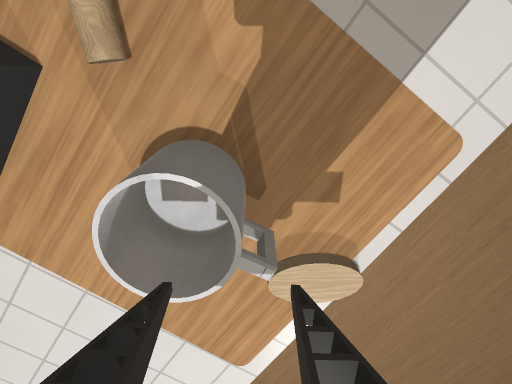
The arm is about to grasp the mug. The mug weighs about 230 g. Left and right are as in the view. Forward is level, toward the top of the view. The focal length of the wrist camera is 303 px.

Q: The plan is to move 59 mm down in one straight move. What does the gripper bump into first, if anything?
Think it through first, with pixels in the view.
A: Path of the gripper's tip: (231, 287) to (237, 231)
Height above the table: 109 mm to 50 mm
Nothing is in the way.
Answer: Nothing
